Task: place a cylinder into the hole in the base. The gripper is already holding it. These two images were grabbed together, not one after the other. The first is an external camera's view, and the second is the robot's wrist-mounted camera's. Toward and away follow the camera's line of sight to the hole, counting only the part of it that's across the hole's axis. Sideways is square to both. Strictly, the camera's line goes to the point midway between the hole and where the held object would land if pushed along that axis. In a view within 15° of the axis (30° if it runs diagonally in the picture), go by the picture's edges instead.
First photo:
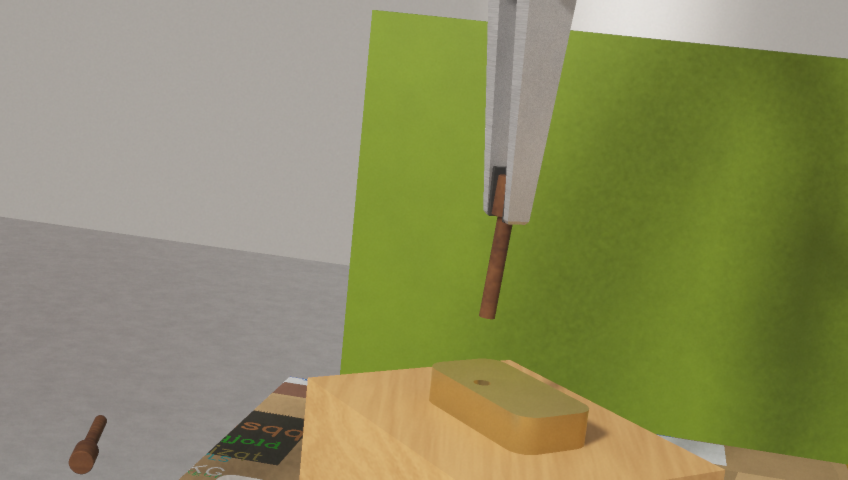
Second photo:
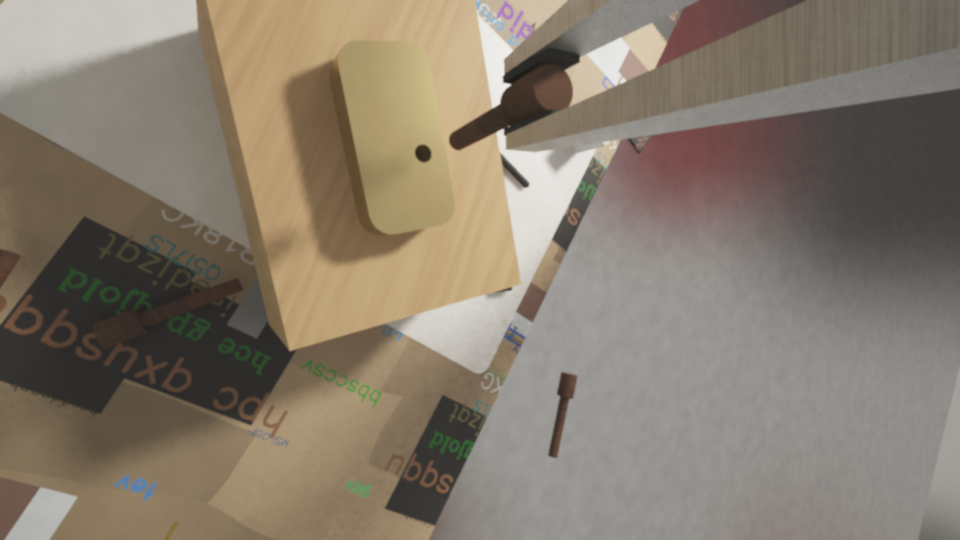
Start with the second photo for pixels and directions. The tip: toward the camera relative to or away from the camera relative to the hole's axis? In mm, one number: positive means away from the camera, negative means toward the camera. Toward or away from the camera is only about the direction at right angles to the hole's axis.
0.8

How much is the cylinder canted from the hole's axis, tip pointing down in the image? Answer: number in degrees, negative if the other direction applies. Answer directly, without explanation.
2

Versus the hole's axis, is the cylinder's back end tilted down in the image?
No

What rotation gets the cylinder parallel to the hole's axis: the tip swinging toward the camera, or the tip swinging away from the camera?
Toward

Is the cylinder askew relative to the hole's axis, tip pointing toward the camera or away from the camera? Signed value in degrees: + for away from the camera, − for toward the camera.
4
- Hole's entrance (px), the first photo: [482, 382]
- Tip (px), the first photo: [486, 317]
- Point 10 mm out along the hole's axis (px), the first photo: [484, 364]
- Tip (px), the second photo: [457, 140]
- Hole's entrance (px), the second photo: [423, 153]
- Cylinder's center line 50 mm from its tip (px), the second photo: [512, 110]
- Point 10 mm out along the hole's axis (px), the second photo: [431, 149]
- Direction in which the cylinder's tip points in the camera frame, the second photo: [-0.43, -0.04, 0.90]
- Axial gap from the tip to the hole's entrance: 36.1 mm
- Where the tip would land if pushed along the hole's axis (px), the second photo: [425, 154]
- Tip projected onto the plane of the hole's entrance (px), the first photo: [479, 382]
